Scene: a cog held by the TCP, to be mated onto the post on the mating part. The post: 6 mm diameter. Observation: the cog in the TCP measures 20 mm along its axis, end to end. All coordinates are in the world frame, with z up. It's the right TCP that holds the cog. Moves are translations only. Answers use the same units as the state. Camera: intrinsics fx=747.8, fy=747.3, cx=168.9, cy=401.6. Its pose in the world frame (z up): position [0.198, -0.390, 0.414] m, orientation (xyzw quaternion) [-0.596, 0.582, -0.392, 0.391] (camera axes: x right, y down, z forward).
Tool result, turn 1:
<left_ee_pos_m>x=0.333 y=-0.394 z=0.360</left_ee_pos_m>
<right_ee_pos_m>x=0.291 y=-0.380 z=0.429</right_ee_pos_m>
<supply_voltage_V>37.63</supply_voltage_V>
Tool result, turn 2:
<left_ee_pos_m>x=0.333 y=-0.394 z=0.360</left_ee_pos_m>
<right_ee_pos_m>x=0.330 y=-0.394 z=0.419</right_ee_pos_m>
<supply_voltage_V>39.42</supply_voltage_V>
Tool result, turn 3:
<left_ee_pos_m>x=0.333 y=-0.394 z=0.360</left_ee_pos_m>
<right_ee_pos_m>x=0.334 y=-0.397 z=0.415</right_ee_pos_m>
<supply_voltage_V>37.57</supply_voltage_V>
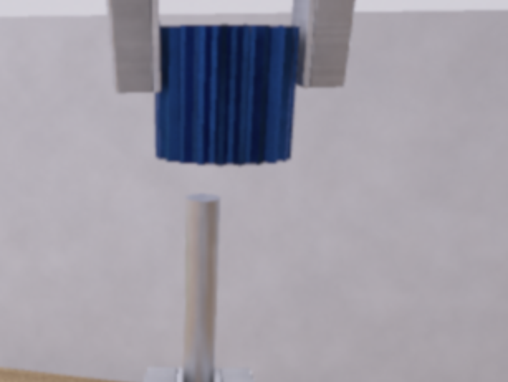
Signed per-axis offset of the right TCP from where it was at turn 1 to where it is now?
x=0.043 y=-0.017 z=-0.014
